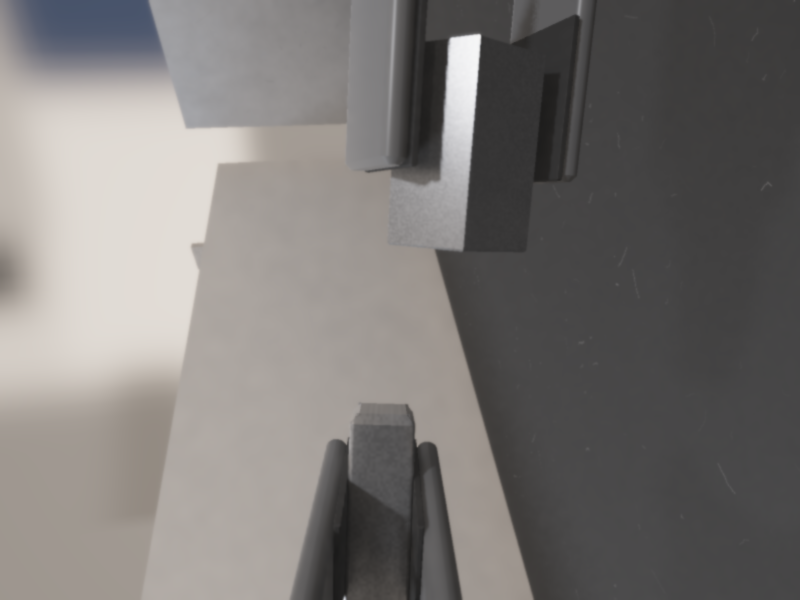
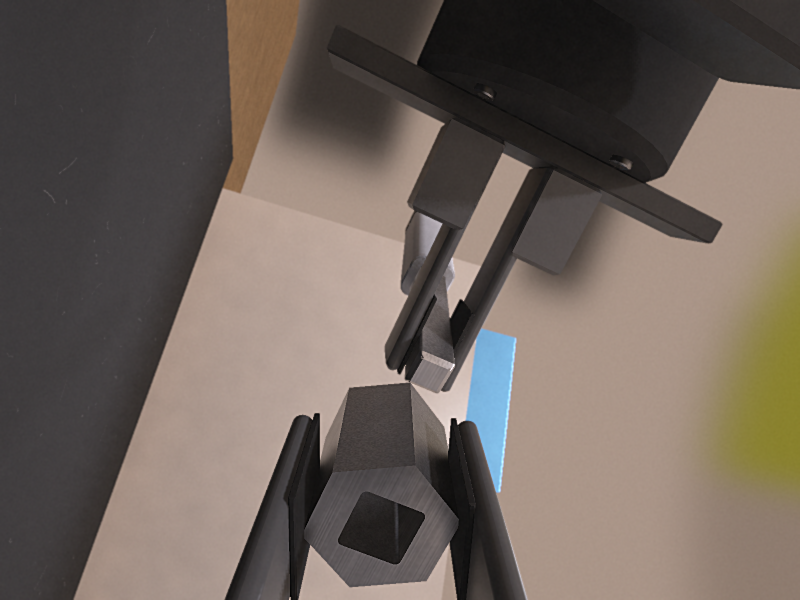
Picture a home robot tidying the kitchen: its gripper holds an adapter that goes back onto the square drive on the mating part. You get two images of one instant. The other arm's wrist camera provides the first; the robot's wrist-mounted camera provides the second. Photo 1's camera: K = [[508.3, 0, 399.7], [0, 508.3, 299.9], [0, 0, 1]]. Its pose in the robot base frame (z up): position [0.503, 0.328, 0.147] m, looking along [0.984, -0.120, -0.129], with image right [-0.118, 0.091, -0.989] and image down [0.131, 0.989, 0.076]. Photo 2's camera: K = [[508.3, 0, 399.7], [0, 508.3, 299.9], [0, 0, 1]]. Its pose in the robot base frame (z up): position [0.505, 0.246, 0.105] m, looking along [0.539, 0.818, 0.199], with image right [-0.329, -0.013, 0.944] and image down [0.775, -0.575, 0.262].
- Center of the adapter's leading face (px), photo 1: (452, 246)
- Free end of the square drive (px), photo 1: (383, 408)
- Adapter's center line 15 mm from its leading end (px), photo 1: (459, 144)
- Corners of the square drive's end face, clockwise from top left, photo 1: (358, 402), (408, 403), (410, 415), (355, 413)
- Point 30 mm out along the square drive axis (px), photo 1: (390, 211)
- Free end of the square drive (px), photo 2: (429, 375)
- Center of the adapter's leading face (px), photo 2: (385, 431)
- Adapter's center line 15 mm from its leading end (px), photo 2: (383, 479)
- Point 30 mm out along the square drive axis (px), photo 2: (431, 464)
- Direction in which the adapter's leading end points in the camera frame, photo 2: [-0.01, -0.28, 0.96]
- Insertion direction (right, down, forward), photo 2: [0.04, -0.42, 0.91]
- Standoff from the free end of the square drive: 25 mm
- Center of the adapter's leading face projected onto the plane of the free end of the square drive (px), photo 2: (392, 362)
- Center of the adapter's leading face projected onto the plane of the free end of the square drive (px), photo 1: (446, 409)
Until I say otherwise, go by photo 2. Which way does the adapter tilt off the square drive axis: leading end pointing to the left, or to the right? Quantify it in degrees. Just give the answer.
2.5° left
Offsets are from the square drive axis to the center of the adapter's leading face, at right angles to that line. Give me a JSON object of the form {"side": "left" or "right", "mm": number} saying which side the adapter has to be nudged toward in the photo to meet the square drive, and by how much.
{"side": "right", "mm": 9}
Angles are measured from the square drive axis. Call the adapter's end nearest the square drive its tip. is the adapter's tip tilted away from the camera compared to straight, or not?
yes
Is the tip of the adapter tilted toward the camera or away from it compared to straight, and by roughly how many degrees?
Away from the camera, 8.6°
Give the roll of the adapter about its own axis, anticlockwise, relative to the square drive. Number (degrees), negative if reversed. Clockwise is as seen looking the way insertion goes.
0.3
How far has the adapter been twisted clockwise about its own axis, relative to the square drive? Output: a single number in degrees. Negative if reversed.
-0.3
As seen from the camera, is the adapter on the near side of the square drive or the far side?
near
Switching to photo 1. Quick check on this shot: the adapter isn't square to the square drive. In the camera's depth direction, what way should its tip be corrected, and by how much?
Toward the camera, 8.8°
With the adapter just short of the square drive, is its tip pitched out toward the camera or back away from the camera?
Back away from the camera
